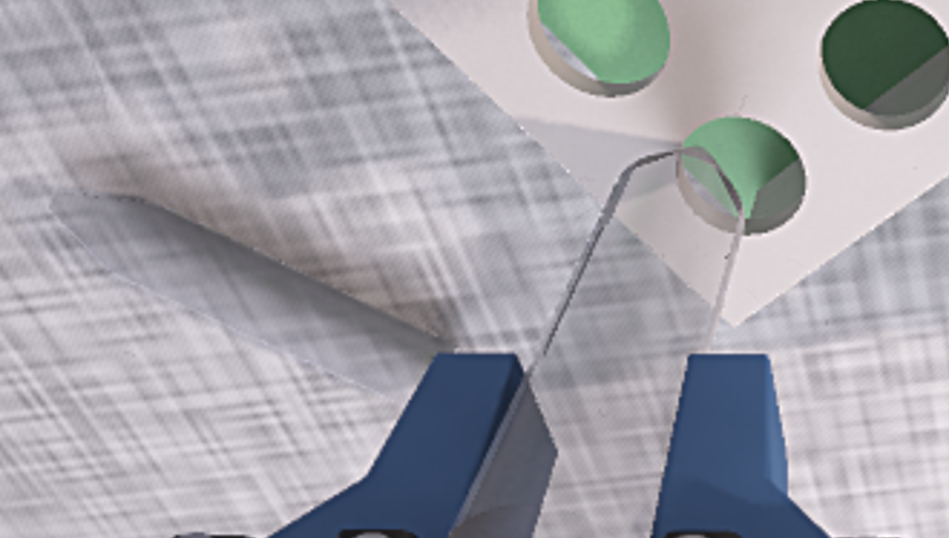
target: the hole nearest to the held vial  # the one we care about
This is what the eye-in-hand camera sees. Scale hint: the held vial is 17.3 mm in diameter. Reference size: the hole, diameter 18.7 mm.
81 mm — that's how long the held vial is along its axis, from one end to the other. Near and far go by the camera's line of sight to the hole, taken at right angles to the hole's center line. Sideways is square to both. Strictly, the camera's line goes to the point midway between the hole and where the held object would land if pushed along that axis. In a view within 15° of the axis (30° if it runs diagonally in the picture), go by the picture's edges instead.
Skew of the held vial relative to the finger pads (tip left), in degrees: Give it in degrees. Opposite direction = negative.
+1

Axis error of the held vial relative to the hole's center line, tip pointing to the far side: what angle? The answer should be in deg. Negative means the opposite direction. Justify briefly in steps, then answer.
Tip at (697, 159)
50 mm back along its center line: (621, 368)
If it were straight, that would be at (618, 358)
The difference has a component of 9.0 px to the far side
At about 7.37 px/mm, that's 9.0 / 7.37 = 1.2 mm
Its back end leans asin(1.2 / 50) = 1° that way, so its tip points to the near side
=> -1

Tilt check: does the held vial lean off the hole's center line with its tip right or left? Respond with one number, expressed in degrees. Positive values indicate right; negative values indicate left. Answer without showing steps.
-1

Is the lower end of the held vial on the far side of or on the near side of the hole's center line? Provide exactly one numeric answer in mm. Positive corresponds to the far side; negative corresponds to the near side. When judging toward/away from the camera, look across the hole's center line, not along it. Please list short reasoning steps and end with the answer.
Tip at (697, 159), hole at (741, 177)
Gap along the axis ≈ 0.2 mm
Pushed straight in, it lands at (698, 158)
Its miss has a component of 2.2 px to the near side
Scale that way ≈ 6.23 px/mm
Offset = 2.2 / 6.23 = 0.4 mm
=> -0.4

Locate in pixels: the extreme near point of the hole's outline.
(762, 122)

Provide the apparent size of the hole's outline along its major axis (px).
133

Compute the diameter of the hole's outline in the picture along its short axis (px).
115

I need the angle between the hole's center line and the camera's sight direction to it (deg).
27
